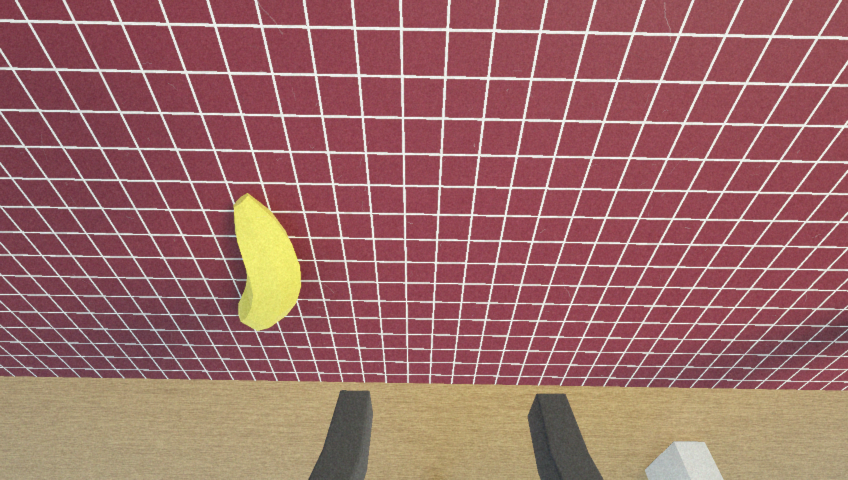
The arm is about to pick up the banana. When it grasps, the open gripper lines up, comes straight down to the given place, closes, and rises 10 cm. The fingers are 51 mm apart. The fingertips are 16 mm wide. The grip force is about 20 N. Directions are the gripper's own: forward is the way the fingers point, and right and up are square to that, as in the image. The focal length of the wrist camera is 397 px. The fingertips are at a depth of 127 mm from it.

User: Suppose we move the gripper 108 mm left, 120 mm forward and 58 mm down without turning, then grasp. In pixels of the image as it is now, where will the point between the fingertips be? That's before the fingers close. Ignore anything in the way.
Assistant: (270, 263)

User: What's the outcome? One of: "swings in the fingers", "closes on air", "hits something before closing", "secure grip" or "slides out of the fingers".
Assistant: secure grip

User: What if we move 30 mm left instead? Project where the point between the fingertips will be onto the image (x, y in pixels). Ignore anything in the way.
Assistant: (356, 402)
